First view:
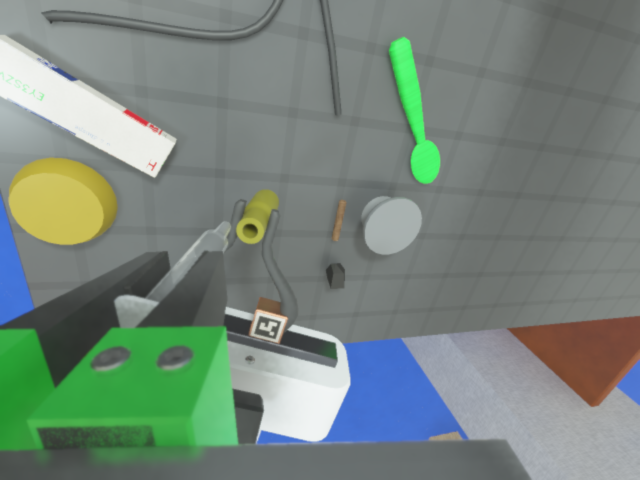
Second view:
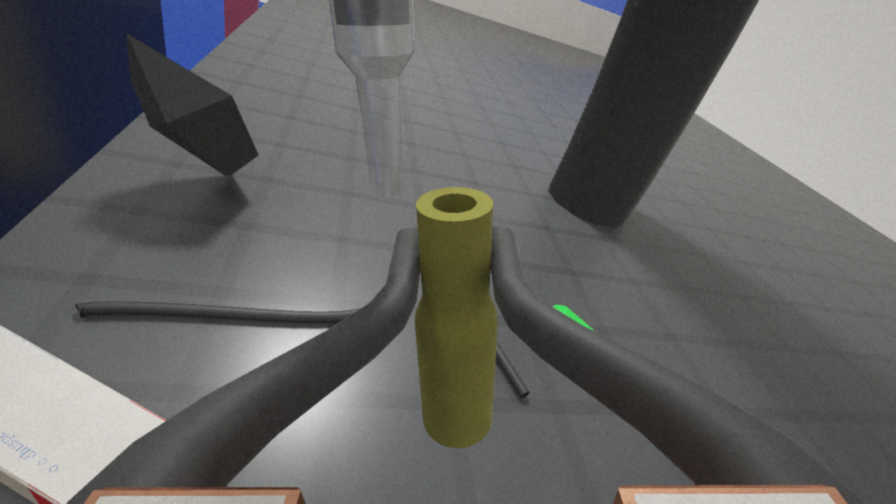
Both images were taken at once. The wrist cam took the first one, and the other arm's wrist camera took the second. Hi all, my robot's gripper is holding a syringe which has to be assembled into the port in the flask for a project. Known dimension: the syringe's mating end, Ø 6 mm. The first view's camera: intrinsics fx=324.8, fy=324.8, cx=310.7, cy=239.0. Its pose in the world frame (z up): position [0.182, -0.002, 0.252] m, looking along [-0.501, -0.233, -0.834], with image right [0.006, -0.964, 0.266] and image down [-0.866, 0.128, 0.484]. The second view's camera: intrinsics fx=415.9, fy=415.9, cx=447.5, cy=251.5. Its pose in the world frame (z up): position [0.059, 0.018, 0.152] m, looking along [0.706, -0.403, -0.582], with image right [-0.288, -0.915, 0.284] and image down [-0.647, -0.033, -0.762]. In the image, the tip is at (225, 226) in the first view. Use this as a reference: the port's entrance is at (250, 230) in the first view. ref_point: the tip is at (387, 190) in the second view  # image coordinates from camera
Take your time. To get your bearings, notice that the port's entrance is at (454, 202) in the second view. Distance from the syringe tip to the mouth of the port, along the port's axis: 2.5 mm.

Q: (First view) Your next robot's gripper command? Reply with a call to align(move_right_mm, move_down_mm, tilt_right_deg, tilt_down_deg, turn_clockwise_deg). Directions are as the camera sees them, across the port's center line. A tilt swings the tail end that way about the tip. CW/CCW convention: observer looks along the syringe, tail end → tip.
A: align(10.2, 2.9, -1, 0, 0)

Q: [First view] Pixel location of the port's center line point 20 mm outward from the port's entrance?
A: (241, 247)

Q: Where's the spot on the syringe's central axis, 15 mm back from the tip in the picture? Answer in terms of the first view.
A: (217, 237)

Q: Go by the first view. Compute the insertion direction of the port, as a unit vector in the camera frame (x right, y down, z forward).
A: [0.00, -0.35, 0.94]

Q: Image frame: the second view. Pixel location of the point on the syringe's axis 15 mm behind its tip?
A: (378, 90)

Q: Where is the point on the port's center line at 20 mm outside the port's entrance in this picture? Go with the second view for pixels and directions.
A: (452, 69)

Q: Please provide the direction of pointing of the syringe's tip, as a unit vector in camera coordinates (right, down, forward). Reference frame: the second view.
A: [0.00, 0.85, 0.53]

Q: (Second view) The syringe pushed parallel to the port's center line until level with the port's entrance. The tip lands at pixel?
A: (388, 204)

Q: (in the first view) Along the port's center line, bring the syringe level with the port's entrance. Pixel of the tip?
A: (227, 224)
